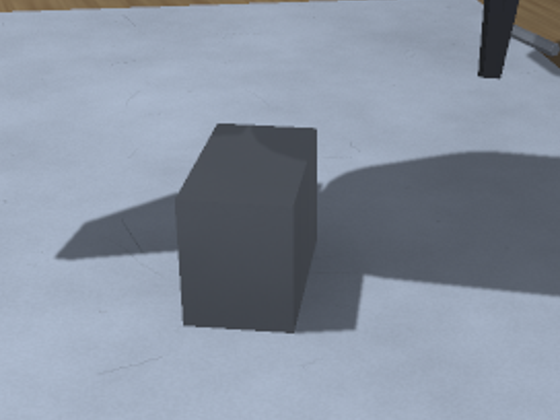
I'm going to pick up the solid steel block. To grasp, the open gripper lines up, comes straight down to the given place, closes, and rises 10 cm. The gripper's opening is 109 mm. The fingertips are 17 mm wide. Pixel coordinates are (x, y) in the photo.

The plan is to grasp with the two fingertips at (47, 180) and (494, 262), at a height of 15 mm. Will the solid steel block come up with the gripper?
Yes
